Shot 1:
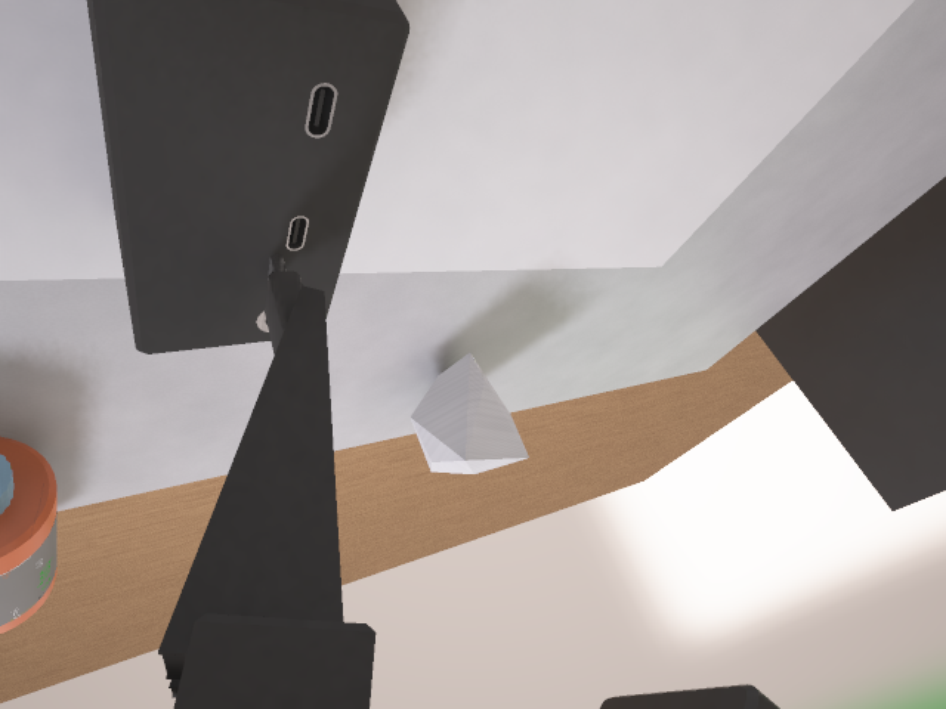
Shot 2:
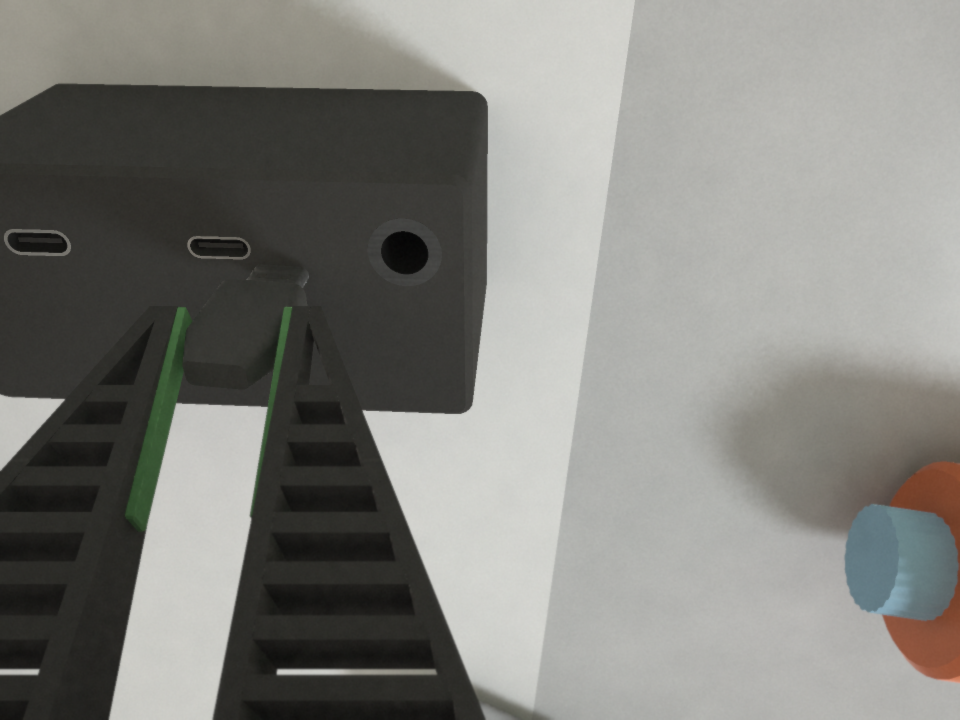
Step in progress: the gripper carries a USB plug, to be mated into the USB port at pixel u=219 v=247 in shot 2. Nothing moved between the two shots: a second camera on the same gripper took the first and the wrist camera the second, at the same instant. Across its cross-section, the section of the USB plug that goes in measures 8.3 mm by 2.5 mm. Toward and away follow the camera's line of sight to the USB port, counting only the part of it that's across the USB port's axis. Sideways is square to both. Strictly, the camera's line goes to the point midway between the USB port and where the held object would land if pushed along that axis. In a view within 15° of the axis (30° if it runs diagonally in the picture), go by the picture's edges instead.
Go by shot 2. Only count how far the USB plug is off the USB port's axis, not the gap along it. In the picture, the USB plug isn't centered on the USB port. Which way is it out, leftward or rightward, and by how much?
Rightward, 9.3 mm
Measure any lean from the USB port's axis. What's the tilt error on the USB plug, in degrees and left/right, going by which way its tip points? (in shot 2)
2° right
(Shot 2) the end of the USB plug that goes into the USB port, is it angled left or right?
right
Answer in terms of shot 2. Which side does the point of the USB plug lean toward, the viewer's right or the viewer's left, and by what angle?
The viewer's right, 2°
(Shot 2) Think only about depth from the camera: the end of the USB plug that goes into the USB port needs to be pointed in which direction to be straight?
Away from the camera
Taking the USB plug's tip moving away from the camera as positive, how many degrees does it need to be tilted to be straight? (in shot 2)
6°
